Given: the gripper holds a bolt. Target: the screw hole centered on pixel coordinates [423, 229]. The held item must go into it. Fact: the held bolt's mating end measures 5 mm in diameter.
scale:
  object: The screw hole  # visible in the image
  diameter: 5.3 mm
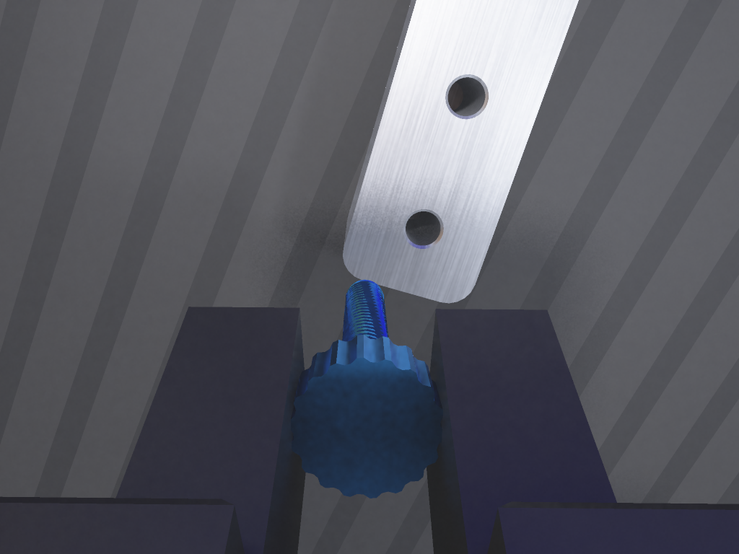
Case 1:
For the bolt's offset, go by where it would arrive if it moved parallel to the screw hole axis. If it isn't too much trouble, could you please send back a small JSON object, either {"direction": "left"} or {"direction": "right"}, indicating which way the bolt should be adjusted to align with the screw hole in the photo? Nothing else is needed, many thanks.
{"direction": "right"}

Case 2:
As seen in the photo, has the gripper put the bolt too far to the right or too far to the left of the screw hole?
It has put it too far to the left.

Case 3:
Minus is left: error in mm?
-8.8 mm

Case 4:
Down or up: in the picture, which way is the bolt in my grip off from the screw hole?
down
